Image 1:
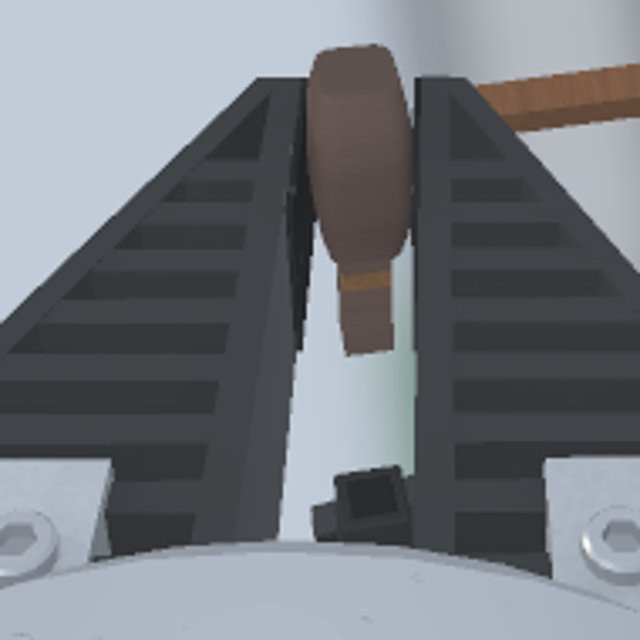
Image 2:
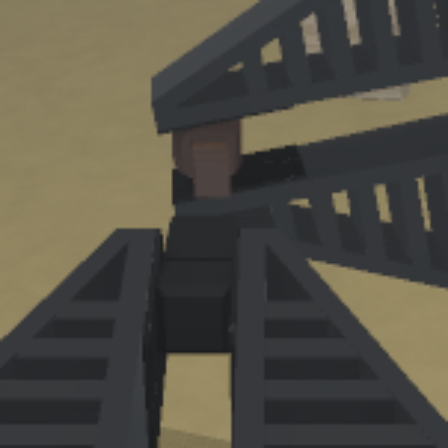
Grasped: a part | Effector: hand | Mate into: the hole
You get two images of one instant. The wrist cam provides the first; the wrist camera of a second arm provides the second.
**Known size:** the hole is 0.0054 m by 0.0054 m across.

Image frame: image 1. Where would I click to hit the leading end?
[366, 337]
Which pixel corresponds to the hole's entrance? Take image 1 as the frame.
[372, 495]
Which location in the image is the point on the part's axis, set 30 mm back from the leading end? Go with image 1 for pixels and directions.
[358, 105]
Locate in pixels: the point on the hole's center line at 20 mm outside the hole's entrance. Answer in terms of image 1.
[368, 380]
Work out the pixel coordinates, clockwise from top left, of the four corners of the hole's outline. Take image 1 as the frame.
[346, 480], [391, 473], [398, 511], [352, 518]
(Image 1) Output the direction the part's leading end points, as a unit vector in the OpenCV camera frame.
[0.00, 0.84, 0.54]
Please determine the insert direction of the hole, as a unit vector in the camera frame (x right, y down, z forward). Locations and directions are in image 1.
[-0.01, 0.80, 0.60]
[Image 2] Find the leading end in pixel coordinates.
[212, 180]
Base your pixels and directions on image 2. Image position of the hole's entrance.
[203, 245]
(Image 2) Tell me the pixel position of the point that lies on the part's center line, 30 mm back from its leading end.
[205, 128]
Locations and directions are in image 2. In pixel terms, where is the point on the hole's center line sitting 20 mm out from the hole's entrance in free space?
[210, 195]
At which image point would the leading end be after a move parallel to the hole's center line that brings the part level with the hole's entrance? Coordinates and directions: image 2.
[203, 245]
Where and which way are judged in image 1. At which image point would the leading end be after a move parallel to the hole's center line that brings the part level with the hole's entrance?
[372, 495]
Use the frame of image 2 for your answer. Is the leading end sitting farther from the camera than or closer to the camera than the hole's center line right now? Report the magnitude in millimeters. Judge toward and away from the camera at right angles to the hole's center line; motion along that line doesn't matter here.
0 mm
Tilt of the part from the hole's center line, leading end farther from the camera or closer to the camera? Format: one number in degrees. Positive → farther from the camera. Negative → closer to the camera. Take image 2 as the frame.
-1
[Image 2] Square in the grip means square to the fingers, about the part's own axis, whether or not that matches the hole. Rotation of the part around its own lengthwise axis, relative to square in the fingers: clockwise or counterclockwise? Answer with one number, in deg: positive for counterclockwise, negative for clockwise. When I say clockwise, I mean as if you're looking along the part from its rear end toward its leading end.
11
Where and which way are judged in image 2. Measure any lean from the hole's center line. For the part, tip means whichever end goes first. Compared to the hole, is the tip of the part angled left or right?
Right.
